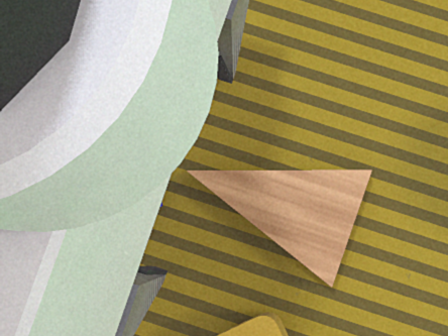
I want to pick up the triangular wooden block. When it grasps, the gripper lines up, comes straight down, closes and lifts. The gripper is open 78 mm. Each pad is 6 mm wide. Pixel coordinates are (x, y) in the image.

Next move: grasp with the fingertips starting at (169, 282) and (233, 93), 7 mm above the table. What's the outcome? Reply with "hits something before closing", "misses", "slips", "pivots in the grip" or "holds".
holds
